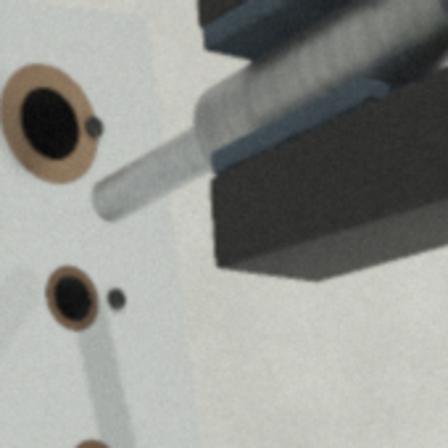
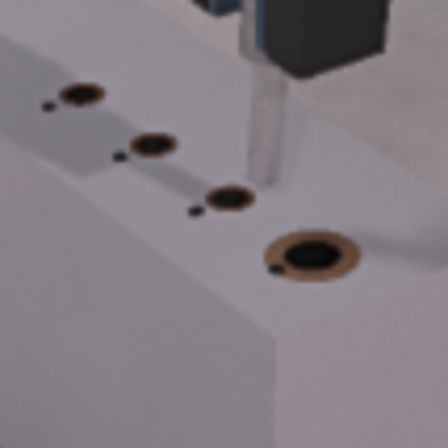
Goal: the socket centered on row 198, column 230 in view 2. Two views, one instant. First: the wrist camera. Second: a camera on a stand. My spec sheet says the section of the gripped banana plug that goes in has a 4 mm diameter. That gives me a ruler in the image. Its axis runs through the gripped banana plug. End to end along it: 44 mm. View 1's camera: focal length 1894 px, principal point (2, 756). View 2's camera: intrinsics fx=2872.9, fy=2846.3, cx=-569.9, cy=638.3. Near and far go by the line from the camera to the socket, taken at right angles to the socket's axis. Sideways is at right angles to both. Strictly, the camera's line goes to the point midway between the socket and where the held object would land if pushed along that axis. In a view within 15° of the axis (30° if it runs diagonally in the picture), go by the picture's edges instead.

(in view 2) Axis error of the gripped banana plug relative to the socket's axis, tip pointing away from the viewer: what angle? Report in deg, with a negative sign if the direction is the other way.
-1

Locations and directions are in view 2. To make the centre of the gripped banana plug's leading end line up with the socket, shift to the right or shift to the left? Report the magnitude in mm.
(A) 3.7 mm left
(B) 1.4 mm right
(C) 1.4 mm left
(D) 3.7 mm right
A

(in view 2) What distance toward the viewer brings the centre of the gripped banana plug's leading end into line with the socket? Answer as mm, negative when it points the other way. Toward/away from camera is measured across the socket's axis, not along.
-5.9

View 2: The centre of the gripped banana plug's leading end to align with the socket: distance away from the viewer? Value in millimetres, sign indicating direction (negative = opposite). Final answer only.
+5.9

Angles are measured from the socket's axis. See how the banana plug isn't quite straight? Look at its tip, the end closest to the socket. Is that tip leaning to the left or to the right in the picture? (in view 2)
Left

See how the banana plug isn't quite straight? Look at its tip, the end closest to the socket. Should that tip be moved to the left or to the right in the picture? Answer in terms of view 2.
Right
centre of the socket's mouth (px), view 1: (72, 298)
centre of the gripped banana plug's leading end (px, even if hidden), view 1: (106, 203)
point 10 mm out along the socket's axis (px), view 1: (140, 268)
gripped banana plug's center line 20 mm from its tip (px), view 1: (247, 123)
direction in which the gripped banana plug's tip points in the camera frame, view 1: [-0.52, 0.07, 0.85]
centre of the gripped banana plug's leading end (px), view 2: (262, 182)
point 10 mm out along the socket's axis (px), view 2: (231, 128)
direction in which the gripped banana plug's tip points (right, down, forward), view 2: [0.12, 0.76, 0.64]
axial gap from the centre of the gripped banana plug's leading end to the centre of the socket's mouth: 5.9 mm
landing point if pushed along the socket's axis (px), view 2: (261, 224)
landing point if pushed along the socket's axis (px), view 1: (66, 223)

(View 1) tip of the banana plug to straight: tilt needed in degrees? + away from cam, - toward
-2°
